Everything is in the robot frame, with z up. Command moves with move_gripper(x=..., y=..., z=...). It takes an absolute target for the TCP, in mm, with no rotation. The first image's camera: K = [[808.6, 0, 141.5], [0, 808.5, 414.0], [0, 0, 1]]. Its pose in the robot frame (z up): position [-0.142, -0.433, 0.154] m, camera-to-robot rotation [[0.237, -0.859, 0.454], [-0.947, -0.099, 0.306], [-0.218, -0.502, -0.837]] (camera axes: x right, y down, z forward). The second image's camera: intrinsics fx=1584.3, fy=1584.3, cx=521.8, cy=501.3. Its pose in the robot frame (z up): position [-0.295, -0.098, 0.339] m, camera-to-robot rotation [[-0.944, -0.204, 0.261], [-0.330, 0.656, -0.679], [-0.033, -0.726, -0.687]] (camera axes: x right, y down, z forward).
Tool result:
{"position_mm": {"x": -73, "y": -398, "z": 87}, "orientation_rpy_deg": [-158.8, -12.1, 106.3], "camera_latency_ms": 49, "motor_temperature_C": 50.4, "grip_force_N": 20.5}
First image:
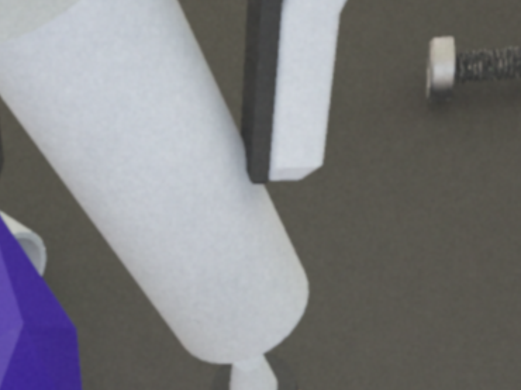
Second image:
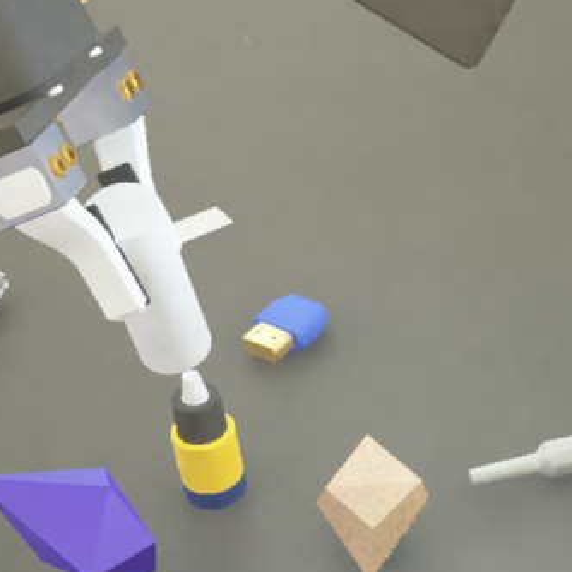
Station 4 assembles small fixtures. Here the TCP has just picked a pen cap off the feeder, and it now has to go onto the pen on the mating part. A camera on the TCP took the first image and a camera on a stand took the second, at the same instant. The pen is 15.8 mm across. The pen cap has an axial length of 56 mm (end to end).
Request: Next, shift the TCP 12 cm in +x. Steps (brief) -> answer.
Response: Now at {"x": -73, "y": -398, "z": 87}
Move by {"x": 120, "y": 0, "z": 0}
x: -73 + 120 = 47
y: -398 + 0 = -398
z: 87 + 0 = 87
So: move_gripper(x=47, y=-398, z=87)
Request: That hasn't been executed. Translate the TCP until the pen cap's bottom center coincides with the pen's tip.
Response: move_gripper(x=-75, y=-398, z=76)
